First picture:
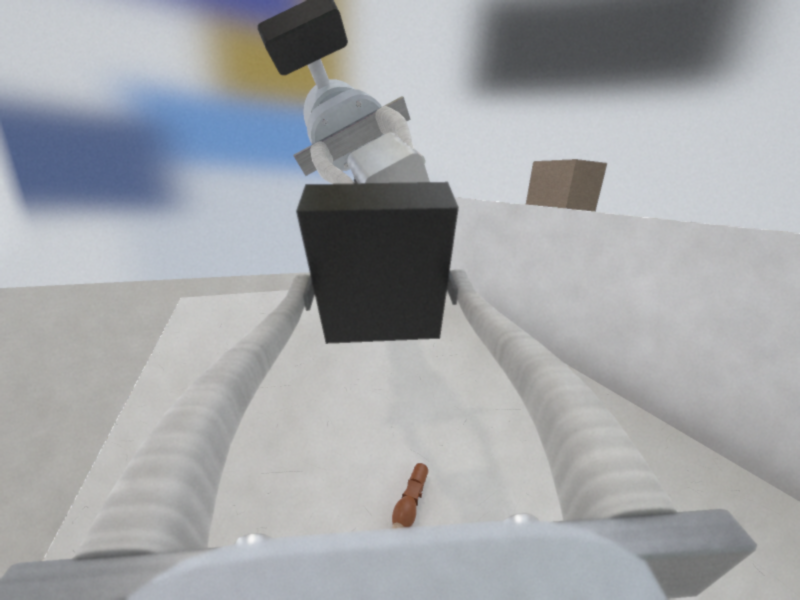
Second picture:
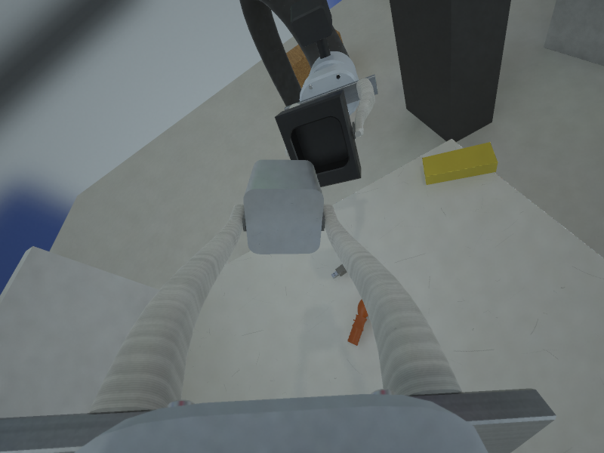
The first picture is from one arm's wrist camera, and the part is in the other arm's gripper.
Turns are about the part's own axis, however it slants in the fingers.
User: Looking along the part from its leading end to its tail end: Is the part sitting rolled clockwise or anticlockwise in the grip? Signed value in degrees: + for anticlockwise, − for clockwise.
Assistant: 0
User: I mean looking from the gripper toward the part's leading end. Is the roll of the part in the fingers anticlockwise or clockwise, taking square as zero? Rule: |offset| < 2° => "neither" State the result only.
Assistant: neither
